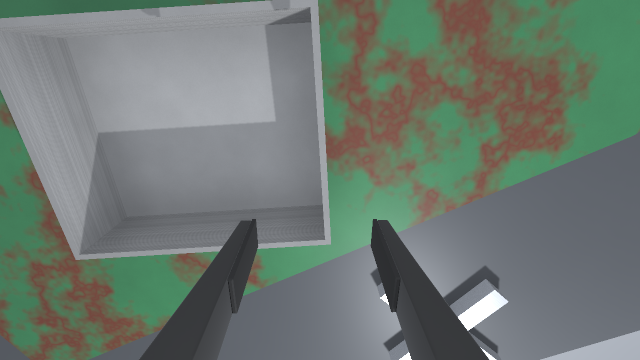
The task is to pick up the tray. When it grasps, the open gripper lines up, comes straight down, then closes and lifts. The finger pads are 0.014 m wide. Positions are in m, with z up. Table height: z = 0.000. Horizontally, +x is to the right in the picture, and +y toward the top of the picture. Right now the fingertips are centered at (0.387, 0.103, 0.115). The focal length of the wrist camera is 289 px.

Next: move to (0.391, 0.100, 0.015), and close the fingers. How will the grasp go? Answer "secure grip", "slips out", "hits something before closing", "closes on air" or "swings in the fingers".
secure grip

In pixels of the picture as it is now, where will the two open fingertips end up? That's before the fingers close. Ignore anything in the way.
(288, 165) and (353, 166)
